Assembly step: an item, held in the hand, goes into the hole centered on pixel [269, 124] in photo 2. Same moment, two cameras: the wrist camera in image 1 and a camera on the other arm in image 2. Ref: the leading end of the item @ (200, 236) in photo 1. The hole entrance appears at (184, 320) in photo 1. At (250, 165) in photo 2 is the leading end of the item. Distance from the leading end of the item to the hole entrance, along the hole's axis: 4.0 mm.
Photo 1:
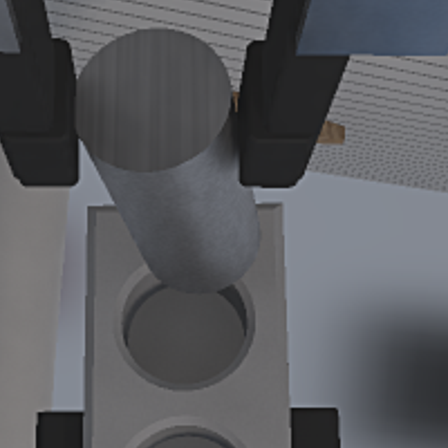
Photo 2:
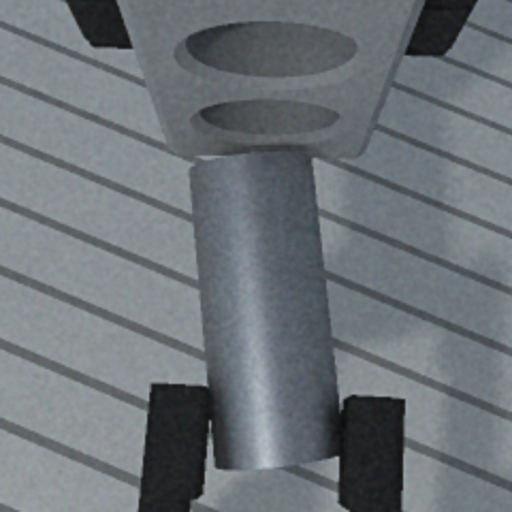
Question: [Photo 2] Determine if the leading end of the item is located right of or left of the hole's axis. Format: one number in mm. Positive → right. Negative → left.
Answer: -3.7

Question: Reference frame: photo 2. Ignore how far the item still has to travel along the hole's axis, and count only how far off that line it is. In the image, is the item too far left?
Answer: Yes
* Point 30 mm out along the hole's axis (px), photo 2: (266, 272)
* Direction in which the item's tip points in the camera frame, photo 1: [0.13, 0.32, 0.94]

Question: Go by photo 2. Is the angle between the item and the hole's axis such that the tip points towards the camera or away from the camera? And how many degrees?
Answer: 3.6 degrees towards

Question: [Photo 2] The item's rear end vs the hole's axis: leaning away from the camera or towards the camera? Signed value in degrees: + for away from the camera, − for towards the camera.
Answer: +3.6
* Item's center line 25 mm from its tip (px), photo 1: (183, 190)
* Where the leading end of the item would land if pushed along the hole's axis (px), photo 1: (200, 242)

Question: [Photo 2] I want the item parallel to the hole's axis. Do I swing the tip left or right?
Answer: Right
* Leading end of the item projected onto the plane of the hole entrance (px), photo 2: (251, 147)
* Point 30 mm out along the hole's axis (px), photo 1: (180, 283)

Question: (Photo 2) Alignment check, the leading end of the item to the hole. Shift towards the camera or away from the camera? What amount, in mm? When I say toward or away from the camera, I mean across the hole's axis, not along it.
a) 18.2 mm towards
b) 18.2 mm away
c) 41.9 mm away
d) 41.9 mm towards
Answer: a

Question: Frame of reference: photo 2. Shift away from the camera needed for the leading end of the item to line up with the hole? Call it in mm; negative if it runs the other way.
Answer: -18.2
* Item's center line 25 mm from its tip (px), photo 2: (262, 279)
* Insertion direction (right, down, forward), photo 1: [0.00, 0.26, 0.96]
